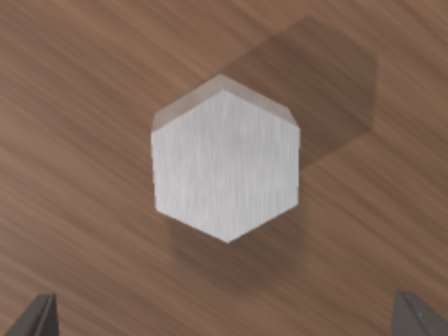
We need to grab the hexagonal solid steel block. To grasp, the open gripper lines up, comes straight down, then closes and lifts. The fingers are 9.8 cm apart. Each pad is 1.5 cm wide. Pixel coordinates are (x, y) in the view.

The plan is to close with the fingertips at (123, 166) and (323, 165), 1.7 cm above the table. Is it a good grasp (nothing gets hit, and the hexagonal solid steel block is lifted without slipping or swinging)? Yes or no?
Yes
